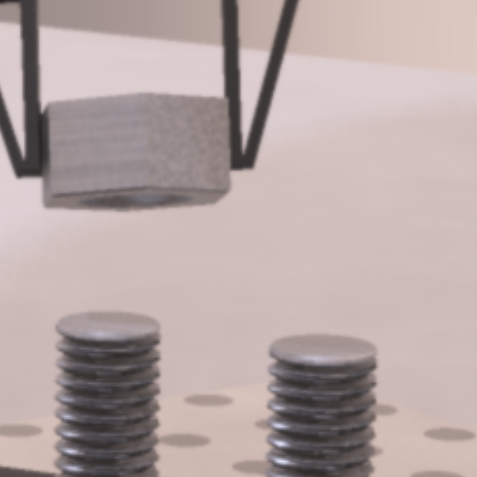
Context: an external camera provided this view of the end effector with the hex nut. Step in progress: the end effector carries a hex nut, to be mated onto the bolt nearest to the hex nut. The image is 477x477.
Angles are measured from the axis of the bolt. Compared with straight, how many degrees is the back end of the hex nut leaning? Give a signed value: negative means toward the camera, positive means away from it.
+17°

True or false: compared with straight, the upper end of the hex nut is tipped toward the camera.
False

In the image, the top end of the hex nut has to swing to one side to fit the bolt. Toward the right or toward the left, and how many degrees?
Toward the right, 3°

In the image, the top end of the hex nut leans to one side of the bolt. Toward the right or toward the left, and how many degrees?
Toward the left, 3°

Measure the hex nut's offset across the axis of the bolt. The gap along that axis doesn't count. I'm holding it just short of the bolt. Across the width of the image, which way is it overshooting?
To the right.

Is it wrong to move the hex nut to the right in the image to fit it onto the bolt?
Yes

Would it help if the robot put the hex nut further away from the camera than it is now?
Yes

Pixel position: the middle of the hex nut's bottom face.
[135, 200]

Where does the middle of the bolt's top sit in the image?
[108, 321]

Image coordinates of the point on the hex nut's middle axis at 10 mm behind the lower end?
[132, 109]

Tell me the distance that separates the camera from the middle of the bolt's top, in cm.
35.7 cm

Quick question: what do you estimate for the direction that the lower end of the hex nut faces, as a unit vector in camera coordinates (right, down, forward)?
[0.03, 1.00, -0.06]

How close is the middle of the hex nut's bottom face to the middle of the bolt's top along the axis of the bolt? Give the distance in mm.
14.3 mm

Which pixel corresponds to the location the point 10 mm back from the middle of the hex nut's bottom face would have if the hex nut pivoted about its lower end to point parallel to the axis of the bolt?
[137, 109]

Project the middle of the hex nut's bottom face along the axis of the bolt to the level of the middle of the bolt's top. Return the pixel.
[133, 329]
